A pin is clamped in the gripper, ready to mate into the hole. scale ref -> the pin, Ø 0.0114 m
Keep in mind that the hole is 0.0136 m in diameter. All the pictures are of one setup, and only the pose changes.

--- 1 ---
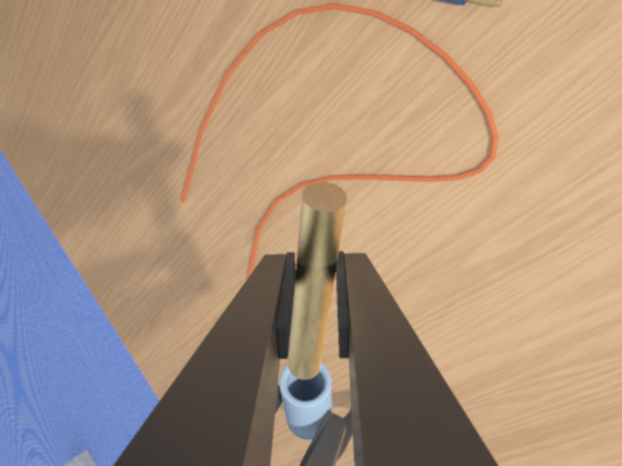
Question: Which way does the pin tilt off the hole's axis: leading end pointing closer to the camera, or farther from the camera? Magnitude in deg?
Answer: 7 degrees closer

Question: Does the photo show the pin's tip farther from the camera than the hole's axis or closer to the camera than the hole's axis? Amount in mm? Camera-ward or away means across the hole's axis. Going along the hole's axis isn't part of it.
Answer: 1.9 mm farther
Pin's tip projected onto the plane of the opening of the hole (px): (305, 376)
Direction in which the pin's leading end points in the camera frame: [-0.08, 0.72, 0.70]

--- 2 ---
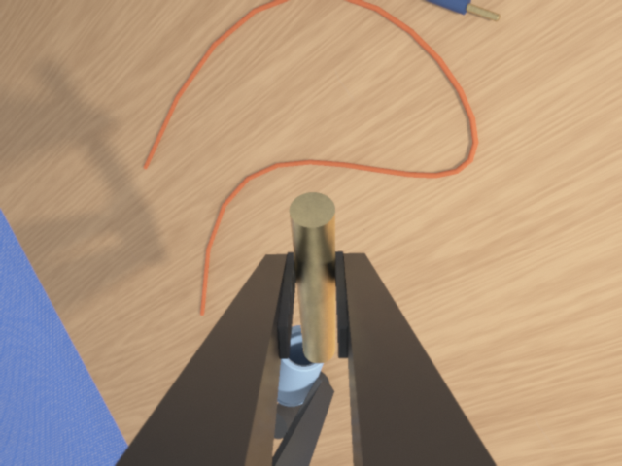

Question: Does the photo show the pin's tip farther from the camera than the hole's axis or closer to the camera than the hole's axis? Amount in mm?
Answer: 2.6 mm closer
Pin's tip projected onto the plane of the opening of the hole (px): (315, 358)
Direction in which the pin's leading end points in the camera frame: [0.03, 0.61, 0.79]
